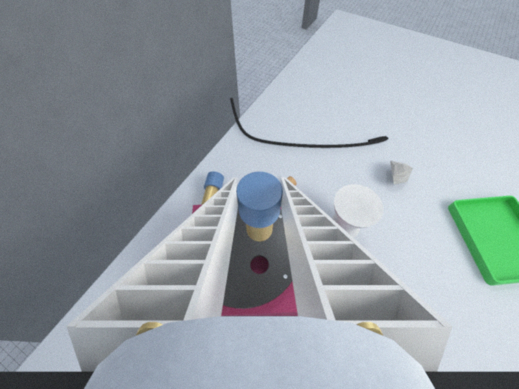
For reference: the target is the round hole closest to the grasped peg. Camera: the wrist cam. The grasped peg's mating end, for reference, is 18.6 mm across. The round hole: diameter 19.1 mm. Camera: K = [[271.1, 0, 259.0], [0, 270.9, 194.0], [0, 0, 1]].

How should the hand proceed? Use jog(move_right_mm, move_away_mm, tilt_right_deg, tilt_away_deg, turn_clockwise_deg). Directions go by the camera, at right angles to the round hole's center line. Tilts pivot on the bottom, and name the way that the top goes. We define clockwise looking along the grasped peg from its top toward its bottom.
jog(0.0, 0.0, 0, 0, 0)
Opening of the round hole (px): (259, 264)
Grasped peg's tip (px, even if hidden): (259, 229)
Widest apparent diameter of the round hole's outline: 19 px
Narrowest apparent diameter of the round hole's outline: 19 px
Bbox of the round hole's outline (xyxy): [250, 255, 268, 273]
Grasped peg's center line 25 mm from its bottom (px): (259, 214)
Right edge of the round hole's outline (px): (268, 264)
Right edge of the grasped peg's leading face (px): (270, 229)
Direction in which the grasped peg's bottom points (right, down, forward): [0.00, 0.51, 0.86]
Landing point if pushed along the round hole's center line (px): (259, 264)
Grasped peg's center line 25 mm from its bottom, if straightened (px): (259, 214)
